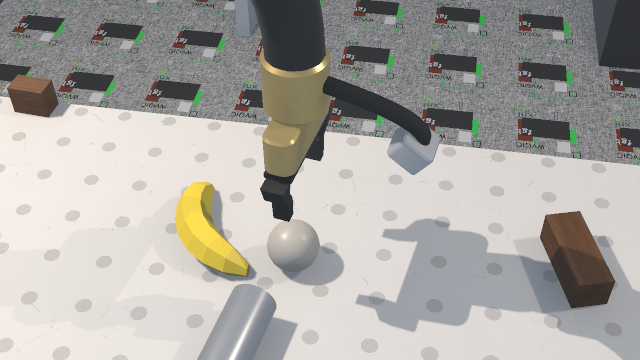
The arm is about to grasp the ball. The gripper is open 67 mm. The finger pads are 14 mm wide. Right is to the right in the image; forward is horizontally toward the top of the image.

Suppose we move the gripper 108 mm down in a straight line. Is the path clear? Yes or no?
No
